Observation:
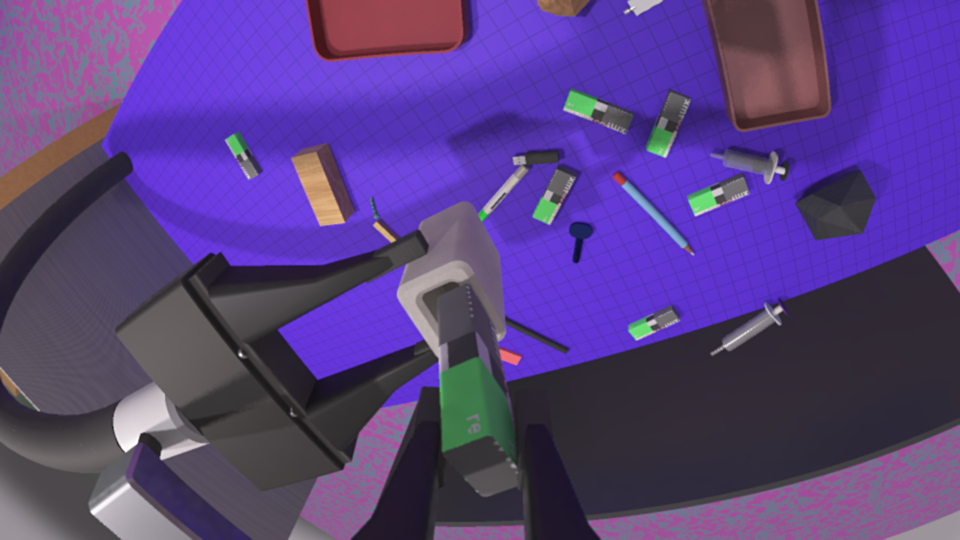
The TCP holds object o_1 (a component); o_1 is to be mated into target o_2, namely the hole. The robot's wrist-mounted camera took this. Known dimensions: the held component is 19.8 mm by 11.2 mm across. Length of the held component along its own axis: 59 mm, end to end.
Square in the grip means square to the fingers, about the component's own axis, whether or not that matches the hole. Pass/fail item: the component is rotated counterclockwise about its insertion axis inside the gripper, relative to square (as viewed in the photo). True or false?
True

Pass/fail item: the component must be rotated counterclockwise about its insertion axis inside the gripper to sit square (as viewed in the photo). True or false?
False

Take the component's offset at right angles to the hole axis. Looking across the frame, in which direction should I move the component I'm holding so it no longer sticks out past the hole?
To the left.

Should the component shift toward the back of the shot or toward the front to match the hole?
Toward the back

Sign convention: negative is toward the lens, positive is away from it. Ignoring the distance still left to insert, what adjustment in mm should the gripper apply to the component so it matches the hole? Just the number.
4.1

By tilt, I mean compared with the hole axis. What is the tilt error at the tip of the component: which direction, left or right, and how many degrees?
Left, 6°

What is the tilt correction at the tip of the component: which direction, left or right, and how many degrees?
Right, 6°
